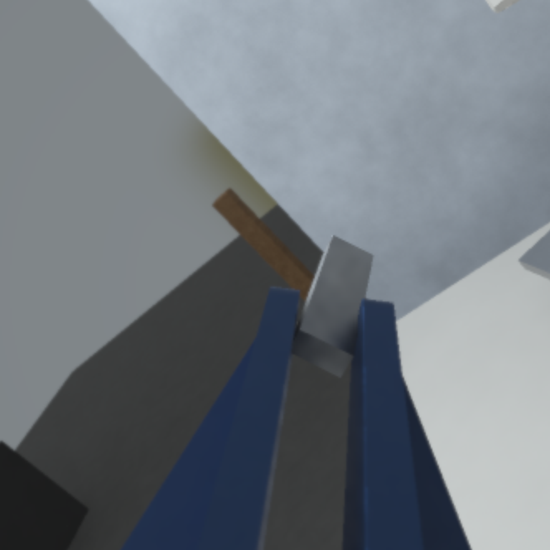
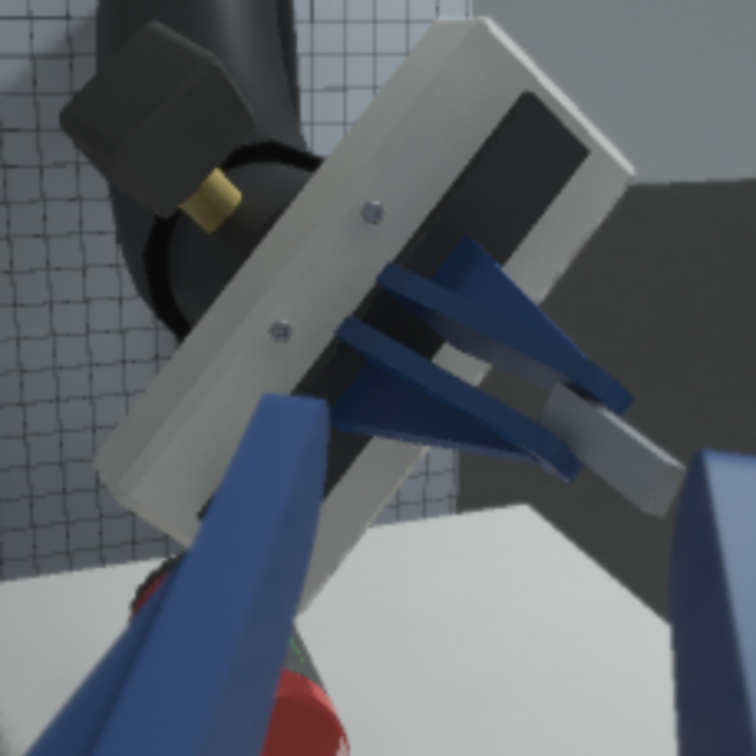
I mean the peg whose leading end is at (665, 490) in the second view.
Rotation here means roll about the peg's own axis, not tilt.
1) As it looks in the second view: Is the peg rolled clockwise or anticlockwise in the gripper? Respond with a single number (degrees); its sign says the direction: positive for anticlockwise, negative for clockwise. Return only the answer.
19
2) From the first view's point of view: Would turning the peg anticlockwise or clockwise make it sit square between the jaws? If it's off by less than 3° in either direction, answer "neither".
anticlockwise
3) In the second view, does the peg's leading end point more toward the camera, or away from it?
toward
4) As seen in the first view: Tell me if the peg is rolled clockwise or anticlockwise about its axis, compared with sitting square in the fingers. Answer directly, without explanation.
clockwise
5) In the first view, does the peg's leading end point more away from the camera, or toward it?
away
